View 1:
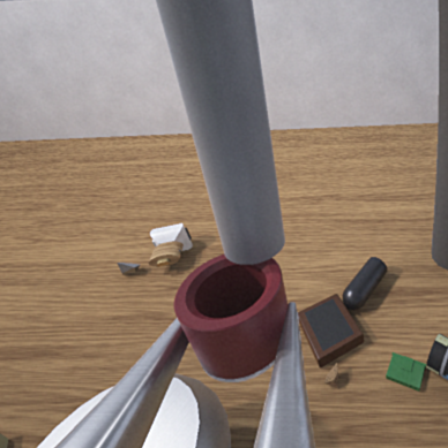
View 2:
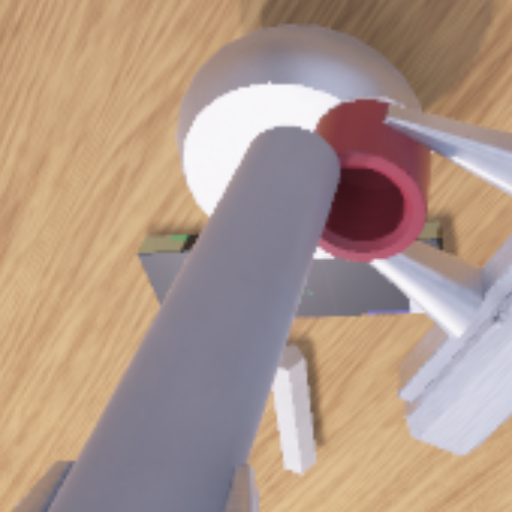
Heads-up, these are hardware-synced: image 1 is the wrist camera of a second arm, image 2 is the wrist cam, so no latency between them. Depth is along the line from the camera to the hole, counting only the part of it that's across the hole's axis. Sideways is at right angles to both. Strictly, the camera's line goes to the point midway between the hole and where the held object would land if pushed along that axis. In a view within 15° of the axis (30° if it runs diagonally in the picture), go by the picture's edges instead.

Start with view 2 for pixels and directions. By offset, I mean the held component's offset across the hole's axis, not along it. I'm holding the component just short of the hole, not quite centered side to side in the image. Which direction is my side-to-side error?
Leftward.
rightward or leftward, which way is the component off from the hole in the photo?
leftward
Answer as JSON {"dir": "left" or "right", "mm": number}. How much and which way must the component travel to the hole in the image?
{"dir": "right", "mm": 17.6}
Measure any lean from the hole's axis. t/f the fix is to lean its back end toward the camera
false
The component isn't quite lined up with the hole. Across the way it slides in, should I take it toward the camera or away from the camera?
away
